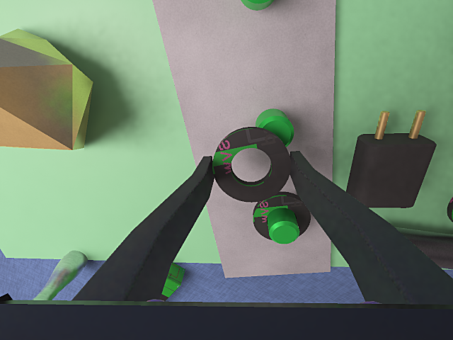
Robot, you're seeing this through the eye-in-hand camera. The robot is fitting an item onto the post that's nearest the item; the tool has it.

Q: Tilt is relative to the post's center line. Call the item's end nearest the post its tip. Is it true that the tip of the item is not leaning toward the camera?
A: Yes
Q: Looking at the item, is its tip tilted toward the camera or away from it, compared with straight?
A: away
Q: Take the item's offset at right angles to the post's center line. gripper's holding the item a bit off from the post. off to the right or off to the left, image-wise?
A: to the left
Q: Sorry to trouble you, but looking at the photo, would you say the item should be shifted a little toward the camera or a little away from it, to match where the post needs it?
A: toward
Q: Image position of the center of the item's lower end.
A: (250, 163)
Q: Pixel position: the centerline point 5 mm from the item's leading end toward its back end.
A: (251, 167)
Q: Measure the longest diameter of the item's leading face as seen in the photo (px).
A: 75
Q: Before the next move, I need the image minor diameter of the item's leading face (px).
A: 70
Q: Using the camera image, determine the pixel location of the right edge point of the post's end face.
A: (290, 132)
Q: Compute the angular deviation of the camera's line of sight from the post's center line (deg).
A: 19
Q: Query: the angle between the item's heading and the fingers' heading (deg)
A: 5
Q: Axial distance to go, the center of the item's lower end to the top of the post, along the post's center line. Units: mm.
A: 5.1 mm
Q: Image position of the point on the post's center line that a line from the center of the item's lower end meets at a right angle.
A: (276, 138)
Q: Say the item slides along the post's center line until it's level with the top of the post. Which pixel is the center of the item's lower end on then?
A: (250, 160)
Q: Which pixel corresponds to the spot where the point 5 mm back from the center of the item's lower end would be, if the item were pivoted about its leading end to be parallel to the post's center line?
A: (251, 167)
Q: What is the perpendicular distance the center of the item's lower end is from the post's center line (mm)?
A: 19.8
